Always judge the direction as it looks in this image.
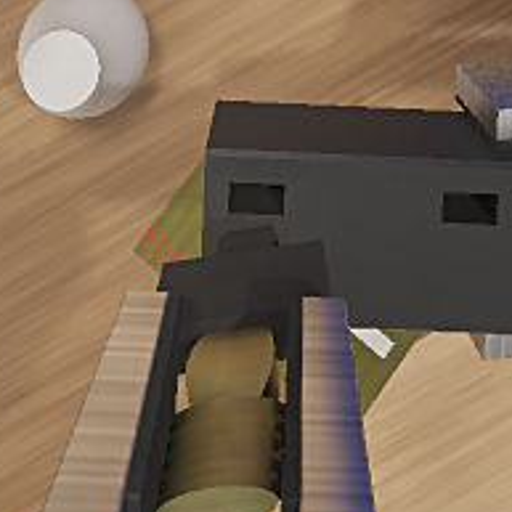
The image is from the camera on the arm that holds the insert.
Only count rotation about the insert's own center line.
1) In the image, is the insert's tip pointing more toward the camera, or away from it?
Away
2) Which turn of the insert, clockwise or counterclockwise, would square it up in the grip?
Clockwise
